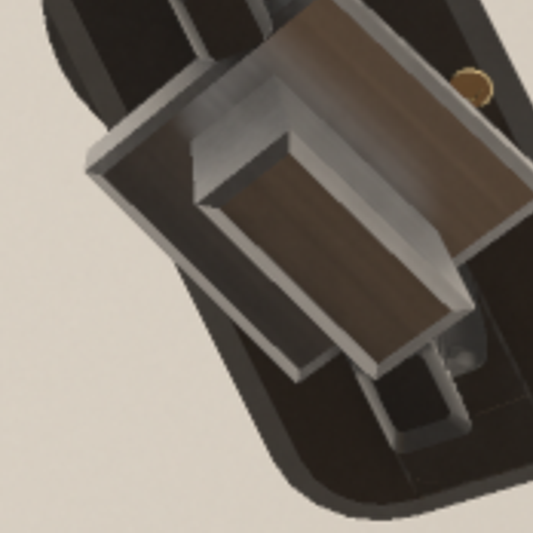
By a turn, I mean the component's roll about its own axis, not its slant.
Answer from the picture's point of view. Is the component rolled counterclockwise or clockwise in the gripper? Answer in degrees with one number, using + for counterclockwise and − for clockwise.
18.3
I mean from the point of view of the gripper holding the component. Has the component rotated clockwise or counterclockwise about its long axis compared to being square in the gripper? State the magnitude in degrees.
18.3° clockwise
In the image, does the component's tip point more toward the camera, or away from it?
toward
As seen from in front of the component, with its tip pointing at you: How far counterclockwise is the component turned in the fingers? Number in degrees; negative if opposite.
18.3
